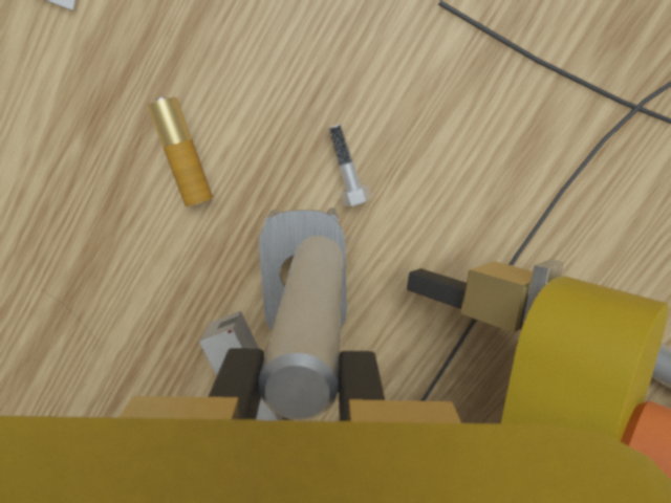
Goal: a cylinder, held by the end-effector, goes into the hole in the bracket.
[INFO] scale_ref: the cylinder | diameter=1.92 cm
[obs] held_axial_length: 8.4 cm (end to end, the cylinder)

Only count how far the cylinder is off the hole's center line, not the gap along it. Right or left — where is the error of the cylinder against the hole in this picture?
Right
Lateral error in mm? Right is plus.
6.8 mm
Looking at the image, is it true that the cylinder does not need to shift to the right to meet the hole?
Yes
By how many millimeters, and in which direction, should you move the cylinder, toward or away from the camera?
20.2 mm away from the camera
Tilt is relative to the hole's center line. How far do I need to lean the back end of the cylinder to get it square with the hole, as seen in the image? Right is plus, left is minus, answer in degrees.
2°
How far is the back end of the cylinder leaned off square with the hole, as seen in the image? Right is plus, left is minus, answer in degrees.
-2°
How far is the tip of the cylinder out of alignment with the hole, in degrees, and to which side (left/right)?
2 degrees, right
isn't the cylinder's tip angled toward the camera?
yes
